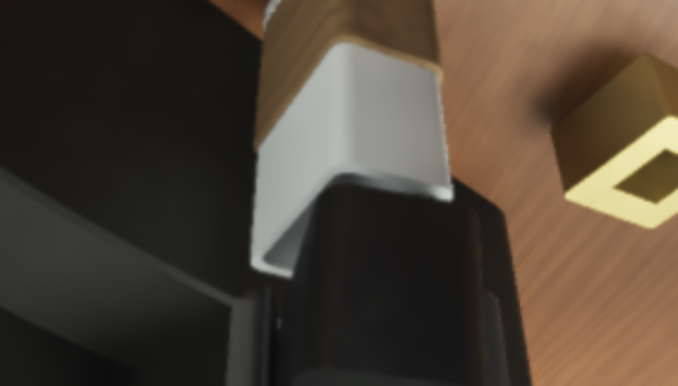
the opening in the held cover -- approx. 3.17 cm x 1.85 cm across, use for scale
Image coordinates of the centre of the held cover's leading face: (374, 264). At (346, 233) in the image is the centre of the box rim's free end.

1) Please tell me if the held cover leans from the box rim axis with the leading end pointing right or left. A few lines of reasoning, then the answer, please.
Leading end at (374, 264)
10 mm back along its center line: (370, 325)
If it were straight, that would be at (377, 328)
The difference has a component of 6.3 px left
At about 7.92 px/mm, that's 6.3 / 7.92 = 0.8 mm
Its tail end leans asin(0.8 / 10) = 5° that way, so its leading end points right
So: right

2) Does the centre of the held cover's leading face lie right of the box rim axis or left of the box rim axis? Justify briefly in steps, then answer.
Leading end at (374, 264), box rim at (346, 233)
Gap along the axis ≈ 4.6 mm
Pushed straight on, it lands at (373, 236)
Its miss has a component of 26.8 px right
Scale that way ≈ 7.32 px/mm
Offset = 26.8 / 7.32 = 3.7 mm
So: right

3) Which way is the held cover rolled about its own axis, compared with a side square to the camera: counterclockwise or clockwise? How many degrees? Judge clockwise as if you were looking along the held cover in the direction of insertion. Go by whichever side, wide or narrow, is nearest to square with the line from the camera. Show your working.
Across its leading end, its midline runs from (299, 250) to (447, 275)
Square to the camera, that would run from (298, 258) to (450, 267)
So it's rolled about 11° clockwise
So: 11 deg clockwise

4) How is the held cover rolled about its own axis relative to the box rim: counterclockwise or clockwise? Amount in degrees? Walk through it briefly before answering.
Across its leading end, its midline runs from (299, 250) to (447, 275)
Matched to the box rim, that would run from (304, 240) to (440, 284)
So it's rolled about 15° counterclockwise
So: 15 deg counterclockwise

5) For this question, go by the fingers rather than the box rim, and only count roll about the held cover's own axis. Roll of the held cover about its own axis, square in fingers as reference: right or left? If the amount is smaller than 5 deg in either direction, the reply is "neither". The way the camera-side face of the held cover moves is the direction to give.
right

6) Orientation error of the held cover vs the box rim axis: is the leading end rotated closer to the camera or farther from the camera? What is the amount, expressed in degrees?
4 deg farther

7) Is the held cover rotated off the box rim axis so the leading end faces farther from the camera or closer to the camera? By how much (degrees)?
4 deg farther

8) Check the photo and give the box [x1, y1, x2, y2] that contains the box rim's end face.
[245, 158, 459, 291]

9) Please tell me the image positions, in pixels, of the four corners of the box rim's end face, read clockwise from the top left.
(338, 158), (459, 191), (352, 291), (245, 265)

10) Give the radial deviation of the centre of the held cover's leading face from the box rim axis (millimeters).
3.8
